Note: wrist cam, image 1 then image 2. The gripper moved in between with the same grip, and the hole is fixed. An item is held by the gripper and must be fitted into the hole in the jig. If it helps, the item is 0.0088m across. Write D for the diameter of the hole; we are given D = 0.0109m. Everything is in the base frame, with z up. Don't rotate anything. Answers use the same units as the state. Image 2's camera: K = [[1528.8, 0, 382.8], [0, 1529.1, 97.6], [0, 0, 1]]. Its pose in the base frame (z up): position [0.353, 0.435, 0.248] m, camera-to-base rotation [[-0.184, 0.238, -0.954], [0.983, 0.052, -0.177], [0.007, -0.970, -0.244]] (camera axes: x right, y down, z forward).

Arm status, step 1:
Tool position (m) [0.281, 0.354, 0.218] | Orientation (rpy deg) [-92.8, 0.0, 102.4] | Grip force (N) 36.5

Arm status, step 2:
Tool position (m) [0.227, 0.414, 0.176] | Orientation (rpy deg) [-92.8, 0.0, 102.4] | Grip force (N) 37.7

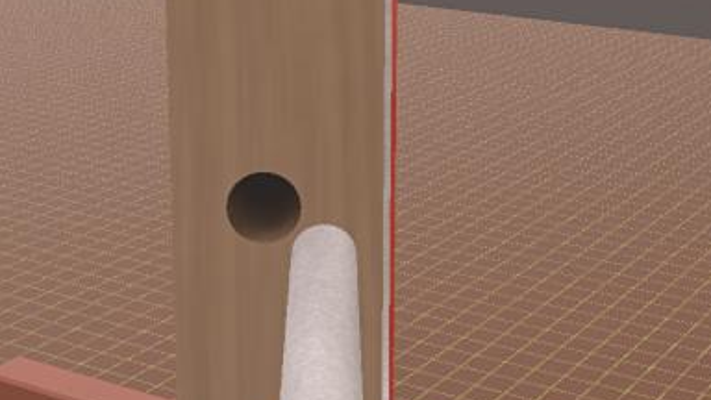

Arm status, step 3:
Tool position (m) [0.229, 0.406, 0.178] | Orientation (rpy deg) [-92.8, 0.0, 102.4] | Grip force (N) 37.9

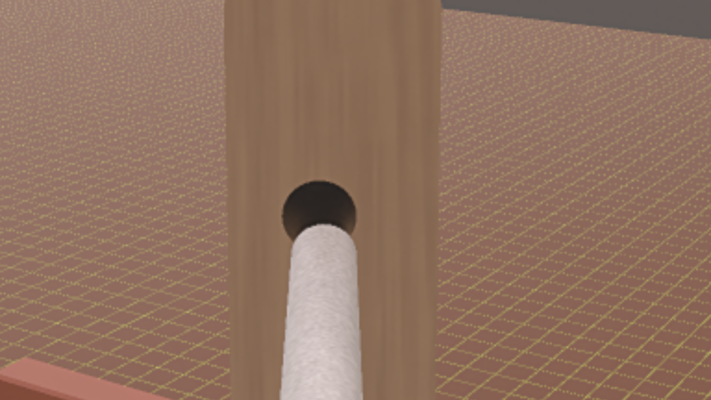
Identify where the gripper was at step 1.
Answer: [0.281, 0.354, 0.218]
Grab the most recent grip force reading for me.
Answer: 37.9 N
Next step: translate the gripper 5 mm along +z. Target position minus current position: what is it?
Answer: [0.000, 0.000, 0.005]
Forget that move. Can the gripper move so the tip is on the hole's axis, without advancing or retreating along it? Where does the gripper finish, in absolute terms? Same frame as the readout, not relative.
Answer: [0.229, 0.405, 0.178]
